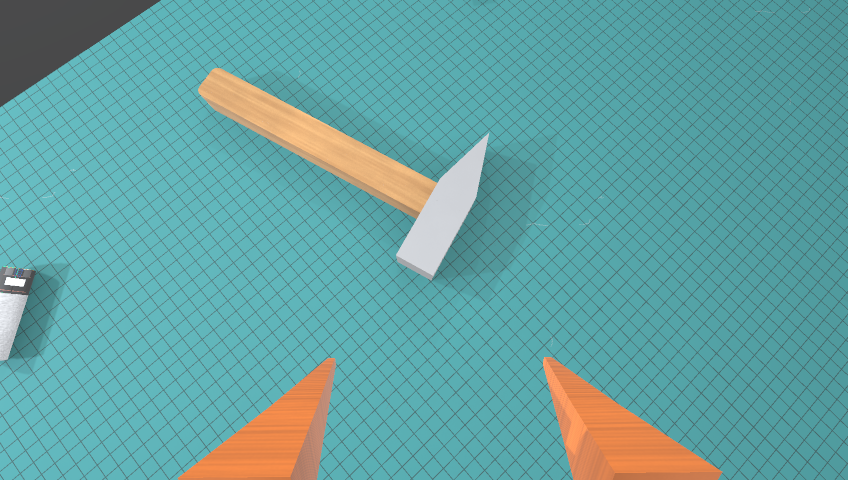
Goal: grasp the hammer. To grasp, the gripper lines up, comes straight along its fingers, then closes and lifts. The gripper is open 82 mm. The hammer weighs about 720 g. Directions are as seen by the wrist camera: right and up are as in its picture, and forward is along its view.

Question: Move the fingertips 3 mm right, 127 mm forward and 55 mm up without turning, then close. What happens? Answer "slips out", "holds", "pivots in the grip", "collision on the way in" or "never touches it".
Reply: never touches it

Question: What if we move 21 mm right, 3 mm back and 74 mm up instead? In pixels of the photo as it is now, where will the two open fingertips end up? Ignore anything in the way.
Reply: (387, 171) and (598, 173)

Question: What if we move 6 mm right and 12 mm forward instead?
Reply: (355, 352) and (549, 351)

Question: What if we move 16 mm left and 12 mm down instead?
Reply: (294, 392) and (502, 390)

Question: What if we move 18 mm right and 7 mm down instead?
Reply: (382, 379) and (589, 378)

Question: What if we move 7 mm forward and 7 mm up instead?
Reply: (339, 338) and (538, 338)

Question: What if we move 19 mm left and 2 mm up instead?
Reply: (286, 355) and (494, 354)

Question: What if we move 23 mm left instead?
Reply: (277, 361) and (486, 360)
